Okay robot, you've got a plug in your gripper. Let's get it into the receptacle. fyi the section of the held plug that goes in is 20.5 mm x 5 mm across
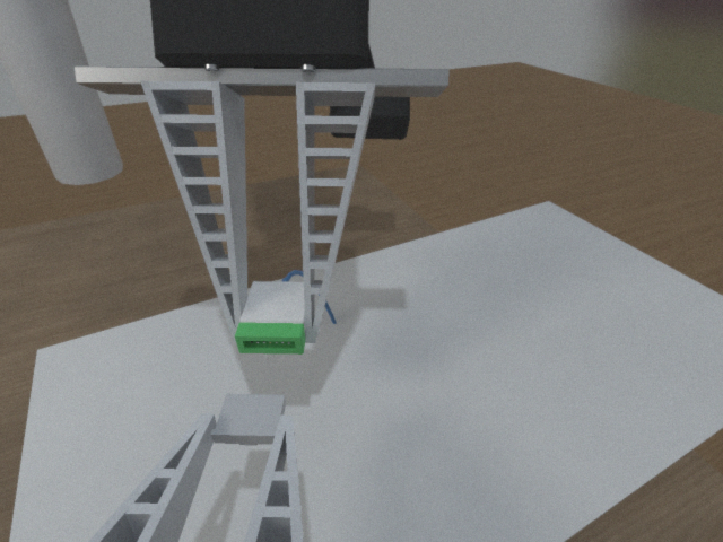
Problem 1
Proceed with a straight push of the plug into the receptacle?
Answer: Yes. It's lined up and straight, so slide it straight in.
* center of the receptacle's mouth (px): [269, 345]
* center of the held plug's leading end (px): [256, 397]
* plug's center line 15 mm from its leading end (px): [246, 437]
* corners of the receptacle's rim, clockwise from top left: [242, 340], [294, 341], [296, 350], [244, 349]
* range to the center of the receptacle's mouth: 17.2 cm
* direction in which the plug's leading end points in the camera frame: [0.02, -0.64, 0.77]
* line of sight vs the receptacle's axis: 51 deg
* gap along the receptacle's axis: 24 mm
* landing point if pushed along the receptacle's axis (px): [269, 345]
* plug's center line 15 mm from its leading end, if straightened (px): [246, 437]
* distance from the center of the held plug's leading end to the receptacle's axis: 0 mm
